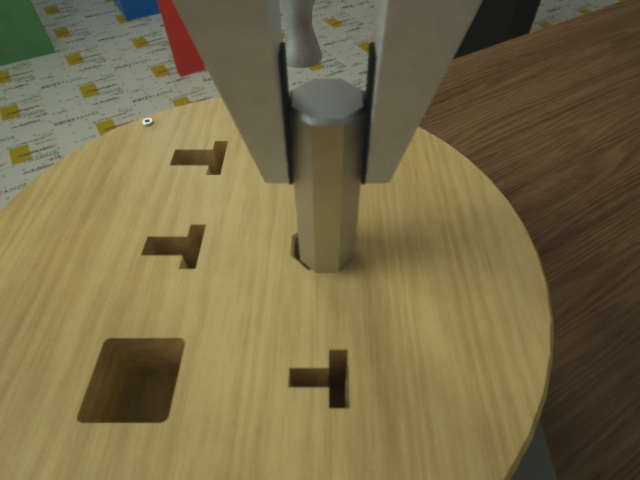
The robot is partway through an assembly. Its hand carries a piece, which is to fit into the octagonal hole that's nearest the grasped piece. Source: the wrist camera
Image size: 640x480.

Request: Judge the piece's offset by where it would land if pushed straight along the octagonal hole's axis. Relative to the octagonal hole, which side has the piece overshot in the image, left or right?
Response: Right
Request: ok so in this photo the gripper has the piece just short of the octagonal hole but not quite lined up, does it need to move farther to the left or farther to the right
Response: farther to the left
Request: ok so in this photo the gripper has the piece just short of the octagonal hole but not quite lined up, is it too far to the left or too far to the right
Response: too far to the right
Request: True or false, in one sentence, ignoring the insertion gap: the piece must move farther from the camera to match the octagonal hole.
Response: True, it must move farther from the camera.
